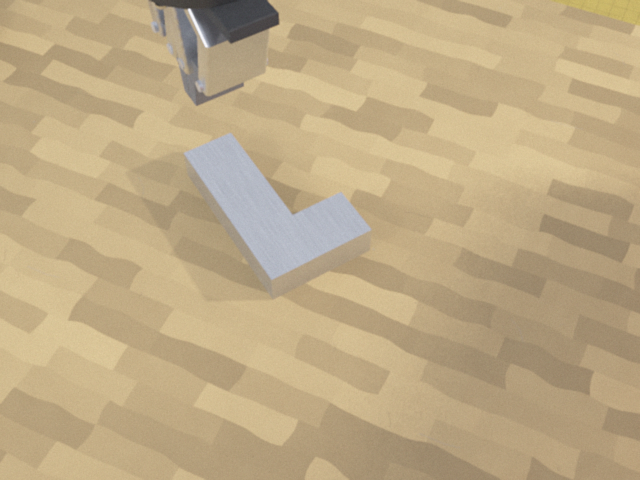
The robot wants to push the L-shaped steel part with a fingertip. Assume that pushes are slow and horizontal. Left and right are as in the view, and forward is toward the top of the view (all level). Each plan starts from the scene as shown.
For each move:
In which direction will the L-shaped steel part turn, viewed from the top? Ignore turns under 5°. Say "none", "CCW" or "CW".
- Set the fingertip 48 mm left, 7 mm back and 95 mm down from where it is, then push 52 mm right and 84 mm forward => CW
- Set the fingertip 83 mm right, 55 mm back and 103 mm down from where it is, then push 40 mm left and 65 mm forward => CCW
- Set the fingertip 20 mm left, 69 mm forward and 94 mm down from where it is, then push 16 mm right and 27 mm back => none
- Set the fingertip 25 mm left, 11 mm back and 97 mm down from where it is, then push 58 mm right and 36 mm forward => CW
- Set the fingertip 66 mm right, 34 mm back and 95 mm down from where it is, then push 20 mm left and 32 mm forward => CCW
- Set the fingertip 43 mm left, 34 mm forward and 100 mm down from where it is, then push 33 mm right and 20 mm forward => CW
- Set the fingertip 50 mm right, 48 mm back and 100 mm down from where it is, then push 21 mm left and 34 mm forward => none
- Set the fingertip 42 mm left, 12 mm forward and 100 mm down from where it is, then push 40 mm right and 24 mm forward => CW
